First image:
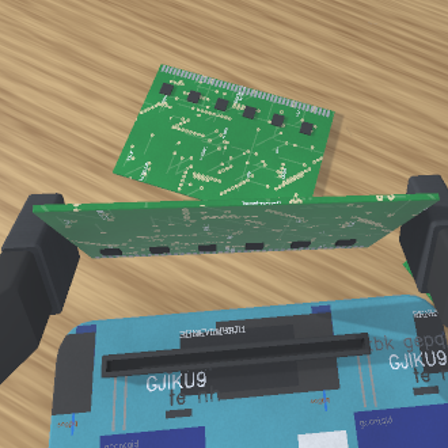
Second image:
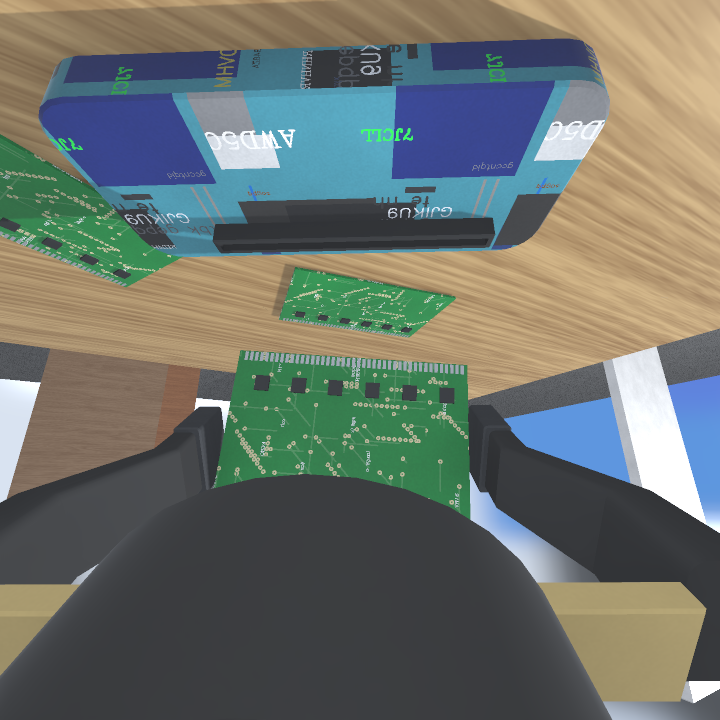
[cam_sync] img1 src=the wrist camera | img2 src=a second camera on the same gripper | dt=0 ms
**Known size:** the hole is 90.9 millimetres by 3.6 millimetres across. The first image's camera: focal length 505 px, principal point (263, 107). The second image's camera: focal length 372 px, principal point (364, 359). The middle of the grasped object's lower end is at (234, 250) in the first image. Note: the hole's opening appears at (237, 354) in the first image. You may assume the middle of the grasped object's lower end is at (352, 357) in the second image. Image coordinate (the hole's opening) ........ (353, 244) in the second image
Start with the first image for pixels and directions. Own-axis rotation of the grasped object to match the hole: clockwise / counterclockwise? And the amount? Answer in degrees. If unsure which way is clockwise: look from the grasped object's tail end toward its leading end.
1 deg counterclockwise
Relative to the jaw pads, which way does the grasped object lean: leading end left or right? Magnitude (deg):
4 deg left
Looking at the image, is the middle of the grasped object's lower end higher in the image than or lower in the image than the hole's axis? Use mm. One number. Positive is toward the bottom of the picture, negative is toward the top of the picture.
-30.6
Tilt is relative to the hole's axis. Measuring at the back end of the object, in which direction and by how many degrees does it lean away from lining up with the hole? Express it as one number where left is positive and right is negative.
-4°
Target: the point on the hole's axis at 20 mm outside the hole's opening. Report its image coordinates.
(235, 355)
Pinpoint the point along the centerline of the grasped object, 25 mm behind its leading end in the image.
(237, 234)
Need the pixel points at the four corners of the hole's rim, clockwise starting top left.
(107, 360), (363, 338), (364, 349), (107, 372)
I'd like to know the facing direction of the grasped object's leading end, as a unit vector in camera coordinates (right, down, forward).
[-0.09, 0.43, 0.90]
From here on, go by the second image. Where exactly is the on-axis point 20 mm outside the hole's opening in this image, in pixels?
(352, 296)
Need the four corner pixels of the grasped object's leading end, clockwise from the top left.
(245, 350), (461, 364), (460, 365), (247, 351)
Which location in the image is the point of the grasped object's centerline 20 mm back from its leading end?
(348, 408)
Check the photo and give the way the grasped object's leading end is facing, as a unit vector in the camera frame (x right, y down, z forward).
[0.07, -0.94, 0.33]
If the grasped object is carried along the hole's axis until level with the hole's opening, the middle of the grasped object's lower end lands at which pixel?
(353, 290)
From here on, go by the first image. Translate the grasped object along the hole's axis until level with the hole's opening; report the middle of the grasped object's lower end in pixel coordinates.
(237, 264)
